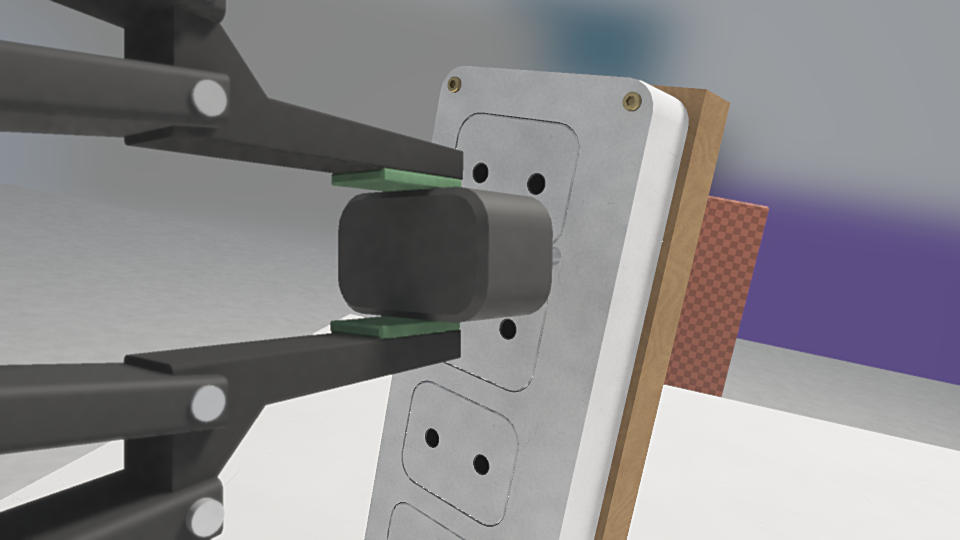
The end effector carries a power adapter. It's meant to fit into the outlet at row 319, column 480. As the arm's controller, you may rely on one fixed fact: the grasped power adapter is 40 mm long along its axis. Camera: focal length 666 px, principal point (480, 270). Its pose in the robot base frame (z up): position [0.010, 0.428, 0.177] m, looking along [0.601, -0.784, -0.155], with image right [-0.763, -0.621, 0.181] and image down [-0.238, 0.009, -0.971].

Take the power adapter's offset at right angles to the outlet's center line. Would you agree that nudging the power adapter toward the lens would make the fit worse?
Yes
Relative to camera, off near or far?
Near
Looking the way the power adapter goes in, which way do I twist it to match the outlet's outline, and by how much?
Clockwise, 12°
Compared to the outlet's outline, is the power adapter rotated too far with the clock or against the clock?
against
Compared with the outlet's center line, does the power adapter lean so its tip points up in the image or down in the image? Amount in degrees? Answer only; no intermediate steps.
0°
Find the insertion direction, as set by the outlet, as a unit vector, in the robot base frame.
[0.00, -1.00, 0.00]
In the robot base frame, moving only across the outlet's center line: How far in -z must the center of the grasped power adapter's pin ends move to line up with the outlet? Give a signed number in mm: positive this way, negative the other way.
22
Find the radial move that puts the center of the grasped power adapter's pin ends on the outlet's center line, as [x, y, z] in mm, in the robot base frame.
[18.1, 0.0, -22.1]
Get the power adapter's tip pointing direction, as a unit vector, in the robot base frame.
[0.00, -1.00, 0.00]
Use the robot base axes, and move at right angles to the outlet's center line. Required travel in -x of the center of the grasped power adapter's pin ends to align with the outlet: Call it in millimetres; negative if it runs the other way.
-18
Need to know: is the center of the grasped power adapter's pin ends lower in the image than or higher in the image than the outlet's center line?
higher
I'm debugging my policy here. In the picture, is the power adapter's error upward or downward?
Upward
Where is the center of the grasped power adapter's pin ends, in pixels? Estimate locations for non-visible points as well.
(520, 255)
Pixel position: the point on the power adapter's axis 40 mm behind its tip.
(401, 254)
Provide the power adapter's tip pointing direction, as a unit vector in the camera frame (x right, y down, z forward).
[0.62, -0.01, 0.78]
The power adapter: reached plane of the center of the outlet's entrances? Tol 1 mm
no
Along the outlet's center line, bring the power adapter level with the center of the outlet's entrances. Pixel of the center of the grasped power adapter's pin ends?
(550, 256)
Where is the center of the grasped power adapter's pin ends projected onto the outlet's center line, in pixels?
(449, 322)
